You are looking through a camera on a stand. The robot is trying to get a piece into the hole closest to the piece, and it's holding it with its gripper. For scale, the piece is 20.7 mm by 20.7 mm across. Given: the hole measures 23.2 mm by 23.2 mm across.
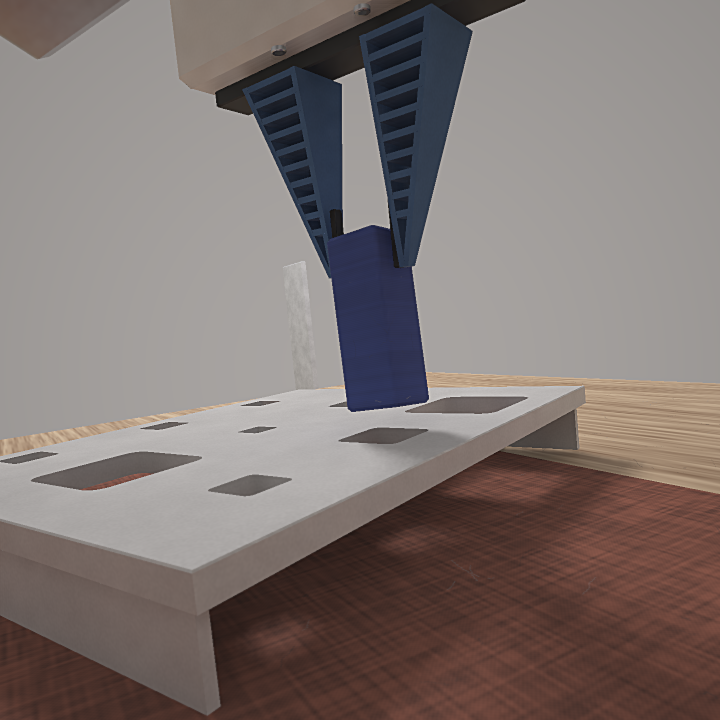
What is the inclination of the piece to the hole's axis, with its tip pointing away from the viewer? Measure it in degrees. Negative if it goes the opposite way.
-7.4
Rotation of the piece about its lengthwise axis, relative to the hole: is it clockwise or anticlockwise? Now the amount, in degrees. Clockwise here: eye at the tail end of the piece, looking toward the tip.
Clockwise, 0.2°
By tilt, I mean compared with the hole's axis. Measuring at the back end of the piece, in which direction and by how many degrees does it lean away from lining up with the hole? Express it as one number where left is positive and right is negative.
+1.8°
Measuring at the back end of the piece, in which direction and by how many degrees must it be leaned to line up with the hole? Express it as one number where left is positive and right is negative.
-1.8°
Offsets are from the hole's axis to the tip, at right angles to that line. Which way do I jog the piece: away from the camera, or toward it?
toward
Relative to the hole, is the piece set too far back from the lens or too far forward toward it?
Too far back from the lens, 3.2 mm.
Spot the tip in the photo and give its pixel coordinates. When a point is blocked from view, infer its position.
[389, 407]
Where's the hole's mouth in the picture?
[383, 435]
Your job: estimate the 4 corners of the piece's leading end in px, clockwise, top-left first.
[350, 412], [382, 407], [426, 402], [396, 407]
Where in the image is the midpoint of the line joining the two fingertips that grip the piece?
[370, 272]
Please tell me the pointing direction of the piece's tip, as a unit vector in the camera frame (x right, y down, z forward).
[0.13, 0.99, -0.05]
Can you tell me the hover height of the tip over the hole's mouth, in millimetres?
8.6 mm
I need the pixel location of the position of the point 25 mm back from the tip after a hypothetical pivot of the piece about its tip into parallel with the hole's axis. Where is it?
[381, 332]
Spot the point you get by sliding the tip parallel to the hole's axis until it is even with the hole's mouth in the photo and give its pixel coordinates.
[391, 432]
